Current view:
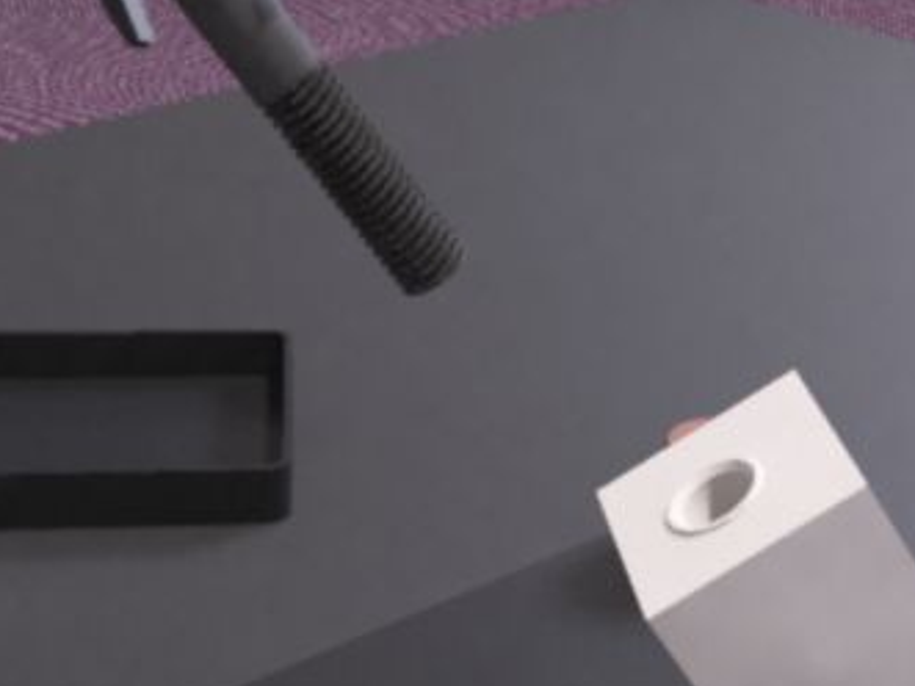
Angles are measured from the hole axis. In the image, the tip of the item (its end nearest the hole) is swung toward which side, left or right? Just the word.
right
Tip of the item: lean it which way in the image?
Left
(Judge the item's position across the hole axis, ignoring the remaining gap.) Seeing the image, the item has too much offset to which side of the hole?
The left
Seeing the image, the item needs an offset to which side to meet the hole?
The right
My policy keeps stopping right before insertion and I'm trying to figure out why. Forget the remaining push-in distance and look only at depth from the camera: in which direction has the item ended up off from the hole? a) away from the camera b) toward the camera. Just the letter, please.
a
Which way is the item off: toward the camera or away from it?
Away from the camera, 36.1 mm.
